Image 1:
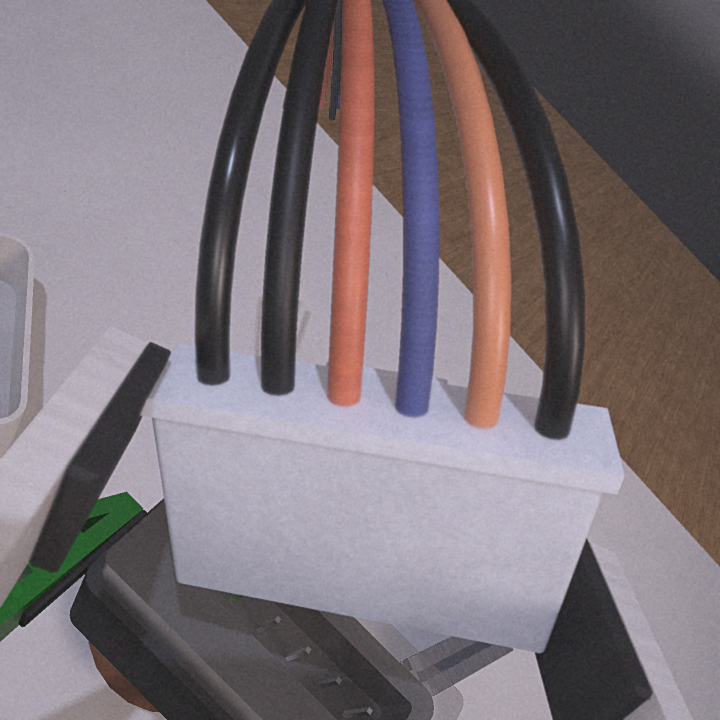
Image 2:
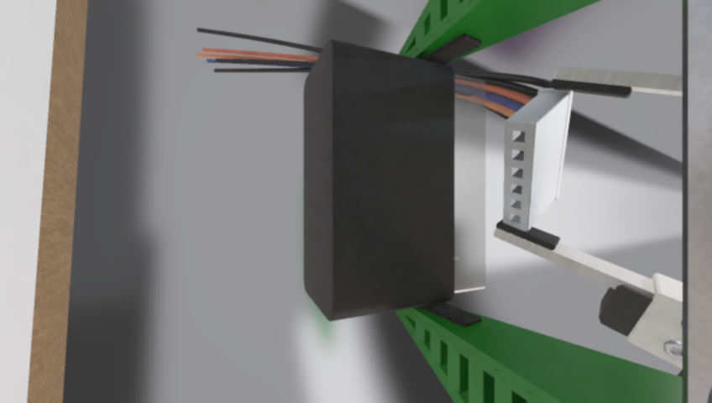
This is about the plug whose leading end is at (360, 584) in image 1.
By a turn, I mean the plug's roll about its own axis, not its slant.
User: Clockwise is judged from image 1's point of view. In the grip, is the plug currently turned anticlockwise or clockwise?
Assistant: clockwise
